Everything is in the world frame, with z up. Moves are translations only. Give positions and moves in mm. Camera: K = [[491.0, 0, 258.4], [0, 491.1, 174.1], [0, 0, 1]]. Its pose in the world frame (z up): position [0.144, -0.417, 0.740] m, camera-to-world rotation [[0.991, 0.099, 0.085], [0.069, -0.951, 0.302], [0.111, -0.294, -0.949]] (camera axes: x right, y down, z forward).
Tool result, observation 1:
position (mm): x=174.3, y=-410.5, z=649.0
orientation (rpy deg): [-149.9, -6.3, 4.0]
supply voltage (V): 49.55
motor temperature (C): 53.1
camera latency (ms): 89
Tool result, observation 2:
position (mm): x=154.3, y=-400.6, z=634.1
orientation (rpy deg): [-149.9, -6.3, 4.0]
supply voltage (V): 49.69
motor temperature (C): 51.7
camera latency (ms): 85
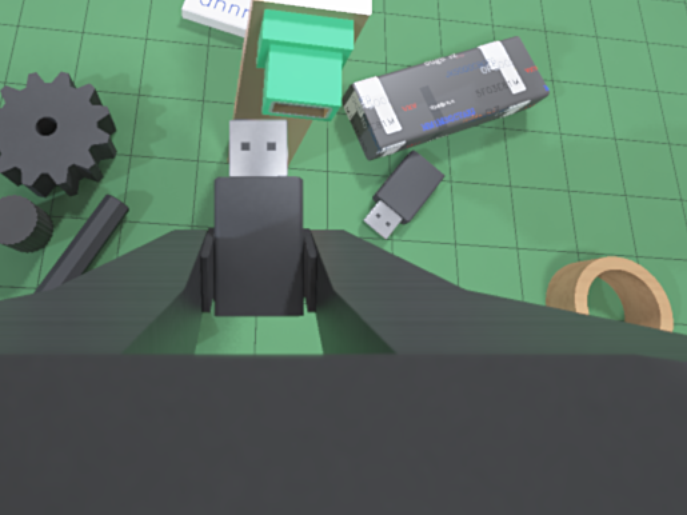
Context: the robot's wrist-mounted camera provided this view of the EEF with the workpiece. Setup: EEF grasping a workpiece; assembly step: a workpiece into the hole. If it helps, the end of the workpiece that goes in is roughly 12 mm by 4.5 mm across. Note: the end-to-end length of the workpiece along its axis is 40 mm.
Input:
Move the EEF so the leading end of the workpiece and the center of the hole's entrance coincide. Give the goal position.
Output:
x=163.7, y=-395.3, z=630.8

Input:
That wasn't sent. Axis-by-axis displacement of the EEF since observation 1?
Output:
x=-20.0, y=9.9, z=-14.9
